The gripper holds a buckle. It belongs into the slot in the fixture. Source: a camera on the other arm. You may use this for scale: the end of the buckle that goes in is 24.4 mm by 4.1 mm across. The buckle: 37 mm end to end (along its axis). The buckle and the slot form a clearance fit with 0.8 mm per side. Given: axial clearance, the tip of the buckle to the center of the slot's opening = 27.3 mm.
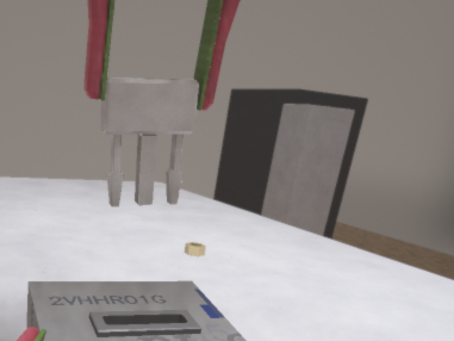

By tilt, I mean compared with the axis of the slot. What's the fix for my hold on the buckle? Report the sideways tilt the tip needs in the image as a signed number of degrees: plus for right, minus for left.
-4.5°
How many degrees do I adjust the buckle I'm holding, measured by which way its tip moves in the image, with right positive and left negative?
-4.5°
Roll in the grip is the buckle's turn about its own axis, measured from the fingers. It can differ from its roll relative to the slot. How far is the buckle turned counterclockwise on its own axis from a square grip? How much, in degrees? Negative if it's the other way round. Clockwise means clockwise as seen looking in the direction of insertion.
-0.9
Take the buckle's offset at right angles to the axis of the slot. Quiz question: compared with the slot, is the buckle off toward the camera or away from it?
Away from it
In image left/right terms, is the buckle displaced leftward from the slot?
Yes
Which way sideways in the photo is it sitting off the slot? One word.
left
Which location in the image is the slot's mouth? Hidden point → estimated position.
(145, 319)
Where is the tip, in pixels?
(143, 203)
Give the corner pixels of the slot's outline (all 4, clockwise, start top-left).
(101, 315), (182, 313), (188, 322), (105, 325)
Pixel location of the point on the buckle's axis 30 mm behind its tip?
(149, 104)
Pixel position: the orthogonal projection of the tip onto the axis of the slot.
(159, 232)
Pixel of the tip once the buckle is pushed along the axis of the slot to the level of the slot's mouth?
(132, 280)
